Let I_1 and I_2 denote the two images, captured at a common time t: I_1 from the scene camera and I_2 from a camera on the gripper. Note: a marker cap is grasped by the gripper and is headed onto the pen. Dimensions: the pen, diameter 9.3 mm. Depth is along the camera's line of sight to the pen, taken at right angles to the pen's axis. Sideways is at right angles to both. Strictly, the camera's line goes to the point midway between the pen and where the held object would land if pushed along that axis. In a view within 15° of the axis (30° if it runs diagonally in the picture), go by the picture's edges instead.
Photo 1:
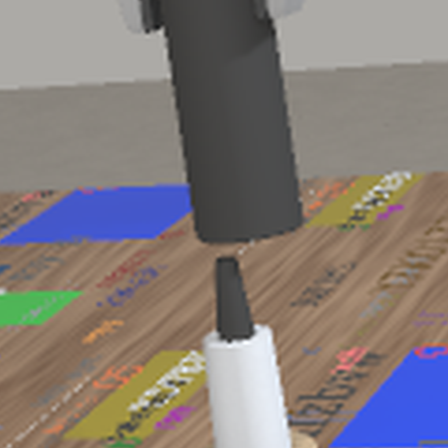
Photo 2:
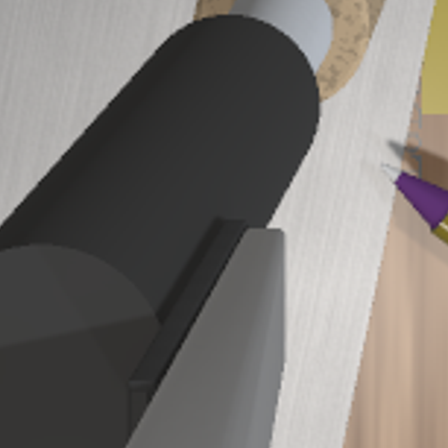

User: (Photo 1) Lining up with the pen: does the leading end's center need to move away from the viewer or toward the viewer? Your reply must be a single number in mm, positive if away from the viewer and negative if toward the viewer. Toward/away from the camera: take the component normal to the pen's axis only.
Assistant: -3.8
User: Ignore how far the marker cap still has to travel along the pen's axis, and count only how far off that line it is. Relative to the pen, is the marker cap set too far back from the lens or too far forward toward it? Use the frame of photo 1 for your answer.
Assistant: Too far back from the lens, 3.8 mm.
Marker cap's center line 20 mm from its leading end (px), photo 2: [143, 226]
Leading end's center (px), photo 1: [250, 231]
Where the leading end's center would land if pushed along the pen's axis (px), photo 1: [252, 246]
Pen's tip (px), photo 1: [225, 258]
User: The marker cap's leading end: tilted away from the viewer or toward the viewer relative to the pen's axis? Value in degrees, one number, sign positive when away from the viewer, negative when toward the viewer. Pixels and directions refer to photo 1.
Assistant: -4
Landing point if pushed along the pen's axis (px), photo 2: [236, 93]
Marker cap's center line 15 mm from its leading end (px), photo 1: [232, 110]
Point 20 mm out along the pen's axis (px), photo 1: [201, 97]
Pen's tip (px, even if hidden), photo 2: [212, 156]
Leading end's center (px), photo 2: [229, 104]
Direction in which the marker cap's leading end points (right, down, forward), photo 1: [0.15, 0.99, 0.08]
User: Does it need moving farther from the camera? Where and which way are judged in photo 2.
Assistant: Yes.
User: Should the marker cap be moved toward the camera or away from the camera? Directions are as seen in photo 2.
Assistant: away from the camera
